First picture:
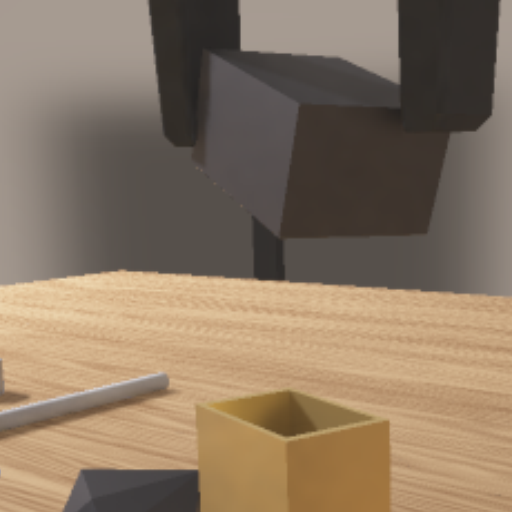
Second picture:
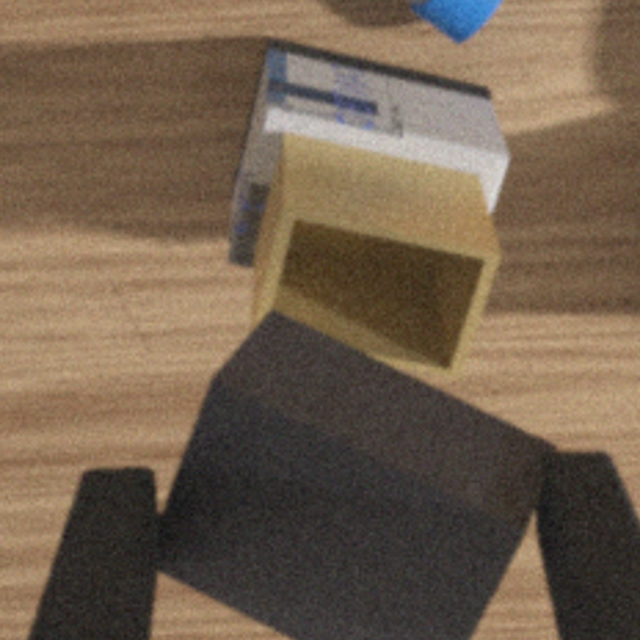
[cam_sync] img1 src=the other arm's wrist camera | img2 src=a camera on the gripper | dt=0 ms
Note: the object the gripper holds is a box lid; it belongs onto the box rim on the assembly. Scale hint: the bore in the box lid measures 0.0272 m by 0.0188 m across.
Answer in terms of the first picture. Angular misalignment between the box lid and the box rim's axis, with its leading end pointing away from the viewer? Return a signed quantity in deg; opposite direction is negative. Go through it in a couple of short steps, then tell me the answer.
If it were straight, the box lid would be seen about 88° from end-on
It's seen about 73° from end-on
Its back end leans 88 - 73 = 15° toward the viewer, so its leading end points away from the viewer
So: +15
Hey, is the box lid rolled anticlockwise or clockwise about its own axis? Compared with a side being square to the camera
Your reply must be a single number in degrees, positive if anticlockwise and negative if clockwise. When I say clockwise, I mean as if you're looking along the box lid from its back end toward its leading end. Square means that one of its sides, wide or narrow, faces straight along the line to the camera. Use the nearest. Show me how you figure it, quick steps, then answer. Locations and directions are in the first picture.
Across its leading end, its midline runs from (230, 198) to (369, 197)
Square to the camera, that would run from (225, 185) to (379, 210)
So it's rolled about 29° anticlockwise
So: +29
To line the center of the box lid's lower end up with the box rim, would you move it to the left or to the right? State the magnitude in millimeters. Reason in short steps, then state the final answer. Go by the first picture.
Leading end at (302, 197), box rim at (287, 411)
Gap along the axis ≈ 30.1 mm
Pushed straight on, it lands at (308, 408)
Its miss has a component of 20.5 px to the right
Scale that way ≈ 6.93 px/mm
Offset = 20.5 / 6.93 = 3.0 mm
So: 3.0 mm left
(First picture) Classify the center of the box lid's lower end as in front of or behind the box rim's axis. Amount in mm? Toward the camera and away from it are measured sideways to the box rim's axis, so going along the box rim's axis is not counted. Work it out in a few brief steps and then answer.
The first picture: leading end at (302, 197), box rim at (287, 411)
The second picture: leading end at (374, 462), box rim at (374, 296)
Let g be the gap along the axis, d the offset away from the first picture's camera, and s the offset to the right in the first picture
s ≈ 3.0 mm
In the first picture it looks 29.4 mm out along the axis: 0.97 g + 0.25 d = 29.4
In the second picture it looks -1.7 mm across the axis (right is positive): 0.61 d - 0.79 s = -1.7
Solving: g = 30.0 mm, d = 1.1 mm
So: 1.1 mm behind
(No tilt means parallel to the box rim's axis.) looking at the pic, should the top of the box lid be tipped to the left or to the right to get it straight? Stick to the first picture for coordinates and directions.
left
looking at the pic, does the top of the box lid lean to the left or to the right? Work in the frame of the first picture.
right
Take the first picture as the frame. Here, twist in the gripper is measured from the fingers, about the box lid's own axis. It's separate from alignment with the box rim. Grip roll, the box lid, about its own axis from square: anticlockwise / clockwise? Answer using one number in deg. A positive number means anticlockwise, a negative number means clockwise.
-22
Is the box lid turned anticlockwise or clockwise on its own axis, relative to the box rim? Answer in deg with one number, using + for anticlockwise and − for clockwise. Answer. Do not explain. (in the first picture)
-6
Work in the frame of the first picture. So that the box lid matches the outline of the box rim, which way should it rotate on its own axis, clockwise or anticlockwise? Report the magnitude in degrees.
6° anticlockwise
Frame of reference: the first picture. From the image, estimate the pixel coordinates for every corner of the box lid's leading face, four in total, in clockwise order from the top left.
(190, 163), (321, 165), (426, 235), (278, 239)
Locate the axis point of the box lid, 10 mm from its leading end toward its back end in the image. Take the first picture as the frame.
(314, 126)
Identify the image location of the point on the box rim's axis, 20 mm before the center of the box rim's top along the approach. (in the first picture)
(283, 272)
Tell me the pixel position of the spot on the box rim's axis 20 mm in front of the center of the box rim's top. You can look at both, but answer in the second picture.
(383, 385)
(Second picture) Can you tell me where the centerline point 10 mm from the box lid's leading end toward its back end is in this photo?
(345, 513)
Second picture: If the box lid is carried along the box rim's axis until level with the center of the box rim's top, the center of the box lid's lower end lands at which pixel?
(362, 318)
